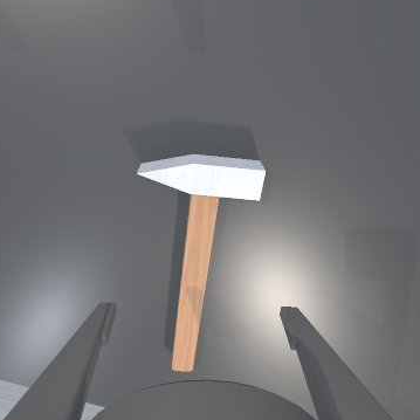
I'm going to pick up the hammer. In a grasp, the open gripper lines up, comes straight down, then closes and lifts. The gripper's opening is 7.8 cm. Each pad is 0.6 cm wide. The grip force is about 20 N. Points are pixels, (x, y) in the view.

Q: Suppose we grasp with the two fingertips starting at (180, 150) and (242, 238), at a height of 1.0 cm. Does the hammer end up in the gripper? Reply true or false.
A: true
